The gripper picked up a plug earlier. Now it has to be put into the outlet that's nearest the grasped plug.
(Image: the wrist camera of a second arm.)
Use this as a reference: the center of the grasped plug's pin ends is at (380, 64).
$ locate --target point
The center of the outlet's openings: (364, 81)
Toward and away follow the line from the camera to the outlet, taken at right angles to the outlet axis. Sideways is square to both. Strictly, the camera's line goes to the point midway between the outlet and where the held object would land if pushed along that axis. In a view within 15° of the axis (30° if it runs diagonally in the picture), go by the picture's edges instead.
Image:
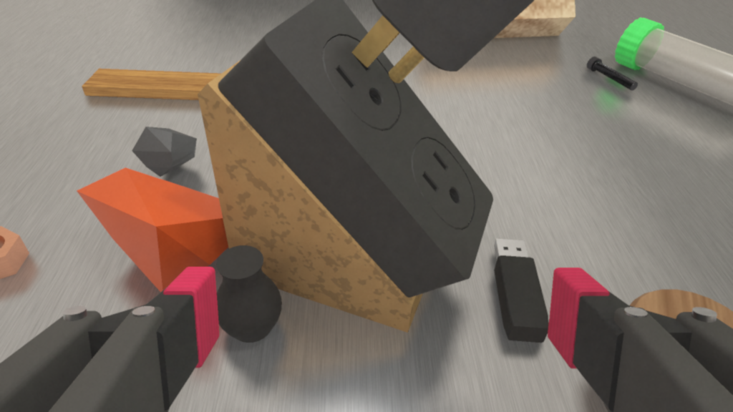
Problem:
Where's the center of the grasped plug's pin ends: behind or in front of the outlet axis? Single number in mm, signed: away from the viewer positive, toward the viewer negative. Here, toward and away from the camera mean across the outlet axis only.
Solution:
+2.5
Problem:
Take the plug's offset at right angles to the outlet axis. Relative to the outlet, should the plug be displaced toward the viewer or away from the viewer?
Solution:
Toward the viewer
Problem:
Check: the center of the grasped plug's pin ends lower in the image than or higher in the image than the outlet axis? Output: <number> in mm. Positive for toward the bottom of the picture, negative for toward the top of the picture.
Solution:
-1.4
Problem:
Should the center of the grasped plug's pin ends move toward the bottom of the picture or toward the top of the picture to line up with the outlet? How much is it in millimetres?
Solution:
Down, 1.4 mm
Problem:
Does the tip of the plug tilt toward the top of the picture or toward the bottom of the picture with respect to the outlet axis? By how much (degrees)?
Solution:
Down, 9.2°
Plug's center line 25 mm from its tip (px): (434, 4)
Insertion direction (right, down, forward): [-0.69, 0.35, 0.63]
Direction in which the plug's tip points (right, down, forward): [-0.58, 0.46, 0.67]
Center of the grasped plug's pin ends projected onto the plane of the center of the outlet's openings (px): (365, 75)
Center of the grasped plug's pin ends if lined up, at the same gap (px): (379, 70)
